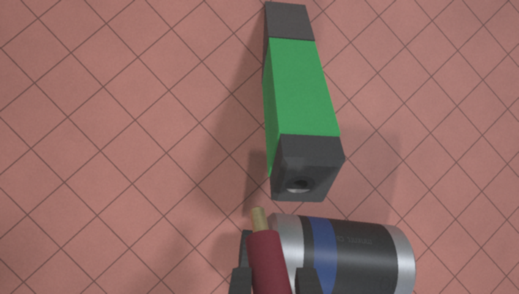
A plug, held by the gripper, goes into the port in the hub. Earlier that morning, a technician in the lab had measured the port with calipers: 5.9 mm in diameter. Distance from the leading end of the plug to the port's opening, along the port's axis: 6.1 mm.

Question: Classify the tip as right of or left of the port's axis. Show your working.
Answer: Tip at (256,208), port at (300,184)
Gap along the axis ≈ 6.1 mm
Pushed straight in, it lands at (256,194)
Its miss has a component of 44.5 px left
Scale that way ≈ 2.74 px/mm
Offset = 44.5 / 2.74 = 16.2 mm
Answer: Left

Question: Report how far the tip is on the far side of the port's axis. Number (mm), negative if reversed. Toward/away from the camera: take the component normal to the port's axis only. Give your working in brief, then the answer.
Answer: Tip at (256,208), port at (300,184)
Gap along the axis ≈ 6.1 mm
Pushed straight in, it lands at (256,194)
Its miss has a component of 6.0 px farther from the camera
Scale that way ≈ 1.47 px/mm
Offset = 6.0 / 1.47 = 4.1 mm
Answer: 4.1
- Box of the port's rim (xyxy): [291, 180, 308, 189]
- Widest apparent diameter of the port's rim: 16 px
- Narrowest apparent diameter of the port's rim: 9 px
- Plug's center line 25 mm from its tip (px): (270,280)
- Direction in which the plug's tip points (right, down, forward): [-0.17, -0.75, 0.64]
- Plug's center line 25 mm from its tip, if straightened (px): (259,281)
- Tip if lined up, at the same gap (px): (302,199)
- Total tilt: 8°
